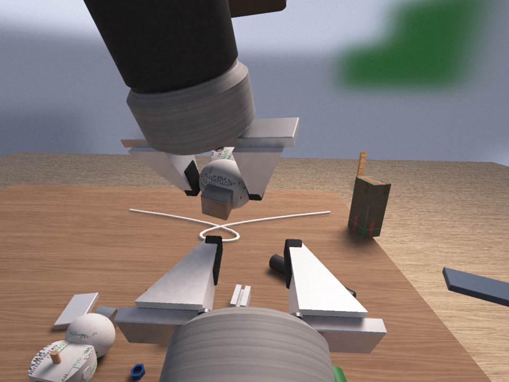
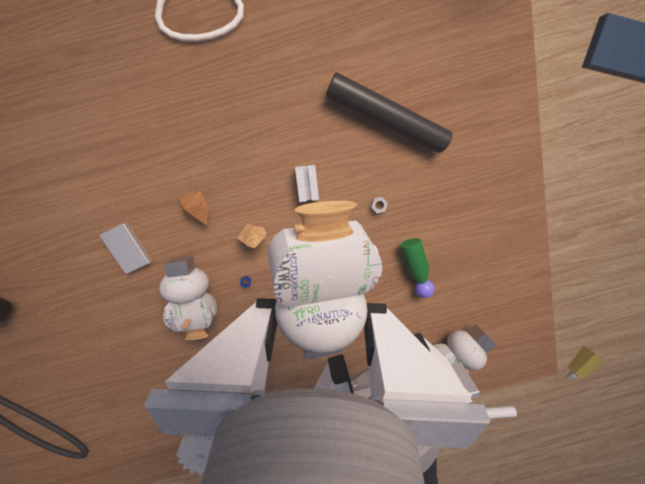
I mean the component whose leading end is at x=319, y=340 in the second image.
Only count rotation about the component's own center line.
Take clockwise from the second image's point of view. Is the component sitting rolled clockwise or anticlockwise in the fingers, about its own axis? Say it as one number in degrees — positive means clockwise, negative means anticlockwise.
-16.0
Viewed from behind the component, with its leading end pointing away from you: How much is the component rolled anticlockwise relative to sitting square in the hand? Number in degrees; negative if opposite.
16.0
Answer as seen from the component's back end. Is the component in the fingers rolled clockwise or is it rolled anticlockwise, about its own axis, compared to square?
Anticlockwise
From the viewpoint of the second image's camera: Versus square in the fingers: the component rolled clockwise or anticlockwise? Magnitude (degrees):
Anticlockwise, 16.0 degrees
